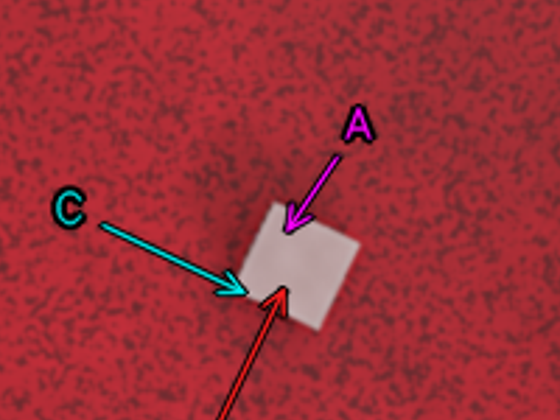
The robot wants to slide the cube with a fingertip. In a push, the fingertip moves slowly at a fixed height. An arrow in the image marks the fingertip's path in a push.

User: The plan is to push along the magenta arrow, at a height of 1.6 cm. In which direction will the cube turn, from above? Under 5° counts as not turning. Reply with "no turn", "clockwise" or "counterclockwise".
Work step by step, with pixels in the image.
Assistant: The push goes from (337, 157) to (288, 229).
In the image, it goes mostly down.
The center of mass is at (293, 266).
The push's line passes left of the center of mass.
Pushing down, left of the center of mass, turns it counterclockwise.
Answer: counterclockwise
